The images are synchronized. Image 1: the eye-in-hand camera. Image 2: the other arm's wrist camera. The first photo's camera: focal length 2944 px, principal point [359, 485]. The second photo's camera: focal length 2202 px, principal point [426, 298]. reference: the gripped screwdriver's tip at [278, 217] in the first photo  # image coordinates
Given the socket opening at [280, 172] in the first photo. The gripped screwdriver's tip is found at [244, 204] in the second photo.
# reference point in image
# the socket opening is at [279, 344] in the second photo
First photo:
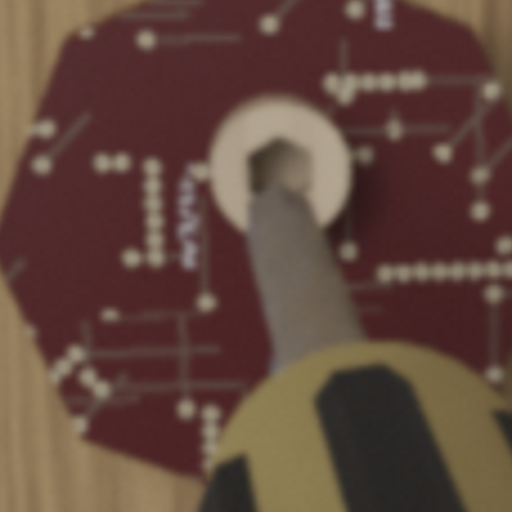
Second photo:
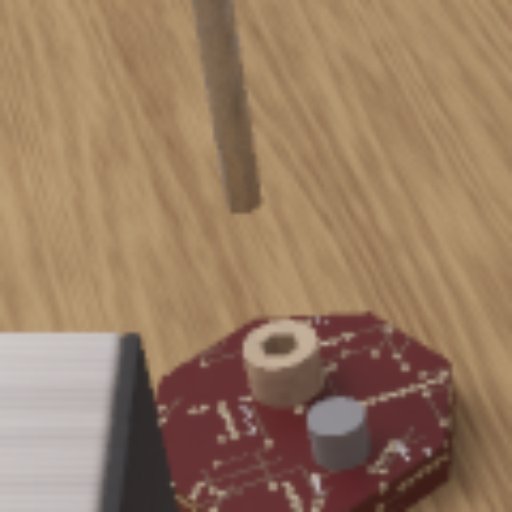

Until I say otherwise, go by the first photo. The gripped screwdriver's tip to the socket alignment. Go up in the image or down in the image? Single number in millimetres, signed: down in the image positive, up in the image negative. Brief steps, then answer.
Leading end at [278, 217], socket at [280, 172]
Gap along the axis ≈ 23.4 mm
Pushed straight in, it lands at [269, 171]
Its miss has a component of 1.6 px up in the image
Scale that way ≈ 13.35 px/mm
Offset = 1.6 / 13.35 = 0.1 mm
Answer: +0.1

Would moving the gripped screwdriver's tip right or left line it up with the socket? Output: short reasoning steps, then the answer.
Leading end at [278, 217], socket at [280, 172]
Gap along the axis ≈ 23.4 mm
Pushed straight in, it lands at [269, 171]
Its miss has a component of 11.5 px left
Scale that way ≈ 13.51 px/mm
Offset = 11.5 / 13.51 = 0.9 mm
Answer: right

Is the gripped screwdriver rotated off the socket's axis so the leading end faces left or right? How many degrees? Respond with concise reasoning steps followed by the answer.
Leading end at [278, 217]
50 mm back along its center line: [341, 408]
If it were straight, that would be at [309, 363]
The difference has a component of 32.1 px right
At about 20.0 px/mm, that's 32.1 / 20.0 = 1.6 mm
Its tail end leans asin(1.6 / 50) = 2° that way, so its leading end points left
Answer: left, 2°

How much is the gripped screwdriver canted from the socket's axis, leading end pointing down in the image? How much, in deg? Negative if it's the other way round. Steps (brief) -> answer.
Leading end at [278, 217]
50 mm back along its center line: [341, 408]
If it were straight, that would be at [309, 363]
The difference has a component of 46.1 px down in the image
At about 19.44 px/mm, that's 46.1 / 19.44 = 2.4 mm
Its tail end leans asin(2.4 / 50) = 3° that way, so its leading end points up in the image
Answer: -3

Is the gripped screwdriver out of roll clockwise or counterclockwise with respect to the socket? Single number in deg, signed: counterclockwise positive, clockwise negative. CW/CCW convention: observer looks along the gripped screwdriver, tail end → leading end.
0

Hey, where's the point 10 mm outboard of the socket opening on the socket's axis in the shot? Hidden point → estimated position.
[284, 191]

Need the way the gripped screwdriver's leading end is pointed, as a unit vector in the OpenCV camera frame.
[-0.09, -0.28, 0.96]

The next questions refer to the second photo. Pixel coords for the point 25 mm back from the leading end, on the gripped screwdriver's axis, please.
[218, 41]

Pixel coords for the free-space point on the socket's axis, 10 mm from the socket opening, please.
[267, 285]

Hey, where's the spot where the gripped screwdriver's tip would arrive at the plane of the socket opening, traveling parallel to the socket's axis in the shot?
[273, 345]

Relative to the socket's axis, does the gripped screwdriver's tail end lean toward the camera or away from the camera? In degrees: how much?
toward, 2°

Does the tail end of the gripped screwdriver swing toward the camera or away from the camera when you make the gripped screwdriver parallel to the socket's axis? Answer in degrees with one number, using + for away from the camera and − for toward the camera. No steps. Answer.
+2
